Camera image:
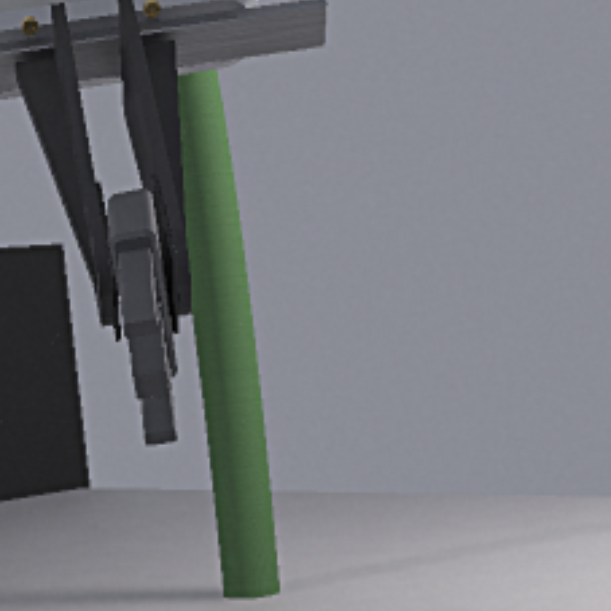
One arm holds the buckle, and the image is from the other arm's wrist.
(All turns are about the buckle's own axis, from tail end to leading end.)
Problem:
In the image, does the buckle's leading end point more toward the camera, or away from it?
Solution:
toward
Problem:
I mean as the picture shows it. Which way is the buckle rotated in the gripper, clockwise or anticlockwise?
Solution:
anticlockwise
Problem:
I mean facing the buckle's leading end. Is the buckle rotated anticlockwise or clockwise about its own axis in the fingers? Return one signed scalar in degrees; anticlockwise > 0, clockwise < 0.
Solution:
6
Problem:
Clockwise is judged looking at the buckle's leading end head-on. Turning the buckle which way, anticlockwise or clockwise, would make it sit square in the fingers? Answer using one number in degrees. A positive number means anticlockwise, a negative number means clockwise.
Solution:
-6
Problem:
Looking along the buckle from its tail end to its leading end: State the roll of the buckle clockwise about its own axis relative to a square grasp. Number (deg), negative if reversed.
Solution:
6
